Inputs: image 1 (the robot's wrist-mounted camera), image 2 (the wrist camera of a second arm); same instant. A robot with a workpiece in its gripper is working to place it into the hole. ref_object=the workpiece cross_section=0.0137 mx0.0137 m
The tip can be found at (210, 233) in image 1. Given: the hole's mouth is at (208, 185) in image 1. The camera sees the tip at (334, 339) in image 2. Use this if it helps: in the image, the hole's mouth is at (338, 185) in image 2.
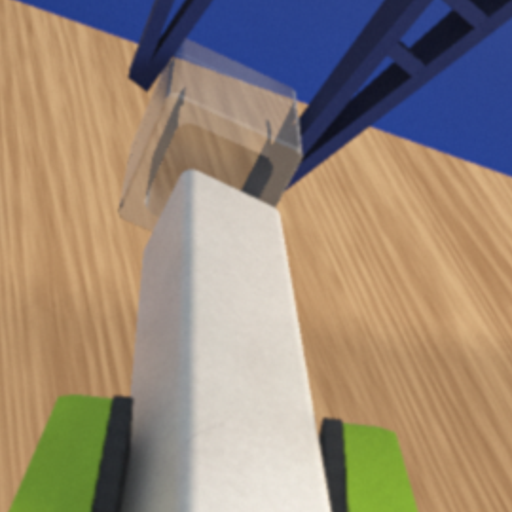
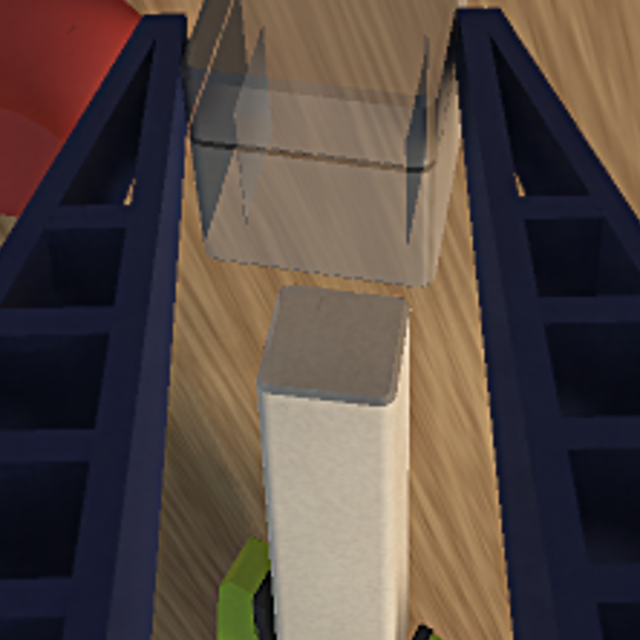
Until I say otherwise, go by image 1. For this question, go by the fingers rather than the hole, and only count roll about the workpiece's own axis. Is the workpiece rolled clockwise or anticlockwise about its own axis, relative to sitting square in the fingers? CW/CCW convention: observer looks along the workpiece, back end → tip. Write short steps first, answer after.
Across its tip, its midline runs from (166, 213) to (254, 253)
Square in the fingers, that would run from (162, 229) to (259, 238)
So it's rolled about 21° clockwise
Final answer: Clockwise

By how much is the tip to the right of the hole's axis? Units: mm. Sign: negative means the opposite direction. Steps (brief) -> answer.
Tip at (210, 233), hole at (208, 185)
Gap along the axis ≈ 20.2 mm
Pushed straight in, it lands at (214, 166)
Its miss has a component of 4.7 px to the right
Scale that way ≈ 7.01 px/mm
Offset = 4.7 / 7.01 = 0.7 mm
Final answer: 0.7

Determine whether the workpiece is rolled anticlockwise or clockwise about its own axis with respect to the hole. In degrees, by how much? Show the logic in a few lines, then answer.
Across its tip, its midline runs from (166, 213) to (254, 253)
Matched to the hole, that would run from (165, 214) to (255, 252)
So it's rolled about 2° clockwise
Final answer: Clockwise, 2°

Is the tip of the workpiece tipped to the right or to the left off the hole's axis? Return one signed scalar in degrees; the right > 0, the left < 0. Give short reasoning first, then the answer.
Tip at (210, 233)
50 mm back along its center line: (218, 460)
If it were straight, that would be at (199, 491)
The difference has a component of 17.9 px to the right
At about 11.11 px/mm, that's 17.9 / 11.11 = 1.6 mm
Its back end leans asin(1.6 / 50) = 2° that way, so its tip points to the left
Final answer: -2

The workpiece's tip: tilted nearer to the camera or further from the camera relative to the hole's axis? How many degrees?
Further, 4°

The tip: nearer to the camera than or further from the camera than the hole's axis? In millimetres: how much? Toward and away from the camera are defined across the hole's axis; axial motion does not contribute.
Nearer, 2.9 mm
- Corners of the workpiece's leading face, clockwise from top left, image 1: (188, 170), (277, 212), (232, 293), (146, 254)
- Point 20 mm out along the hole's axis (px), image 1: (204, 253)
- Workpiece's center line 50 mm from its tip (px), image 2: (343, 616)
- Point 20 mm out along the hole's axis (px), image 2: (344, 314)
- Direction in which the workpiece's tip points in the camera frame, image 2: [-0.01, -0.80, -0.59]
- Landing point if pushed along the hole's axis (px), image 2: (327, 209)

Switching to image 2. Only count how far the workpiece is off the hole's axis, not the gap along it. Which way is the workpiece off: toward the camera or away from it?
Toward the camera, 2.7 mm.

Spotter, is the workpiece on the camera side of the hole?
Yes

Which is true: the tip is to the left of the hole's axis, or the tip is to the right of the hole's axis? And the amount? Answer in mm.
Left, 1.1 mm

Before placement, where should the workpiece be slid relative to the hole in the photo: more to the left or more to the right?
It should be slid more to the right.

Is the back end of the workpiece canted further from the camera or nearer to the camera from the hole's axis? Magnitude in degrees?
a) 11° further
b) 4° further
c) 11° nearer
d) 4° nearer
d

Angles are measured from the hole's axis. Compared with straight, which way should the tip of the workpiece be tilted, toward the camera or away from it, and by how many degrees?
Toward the camera, 4°
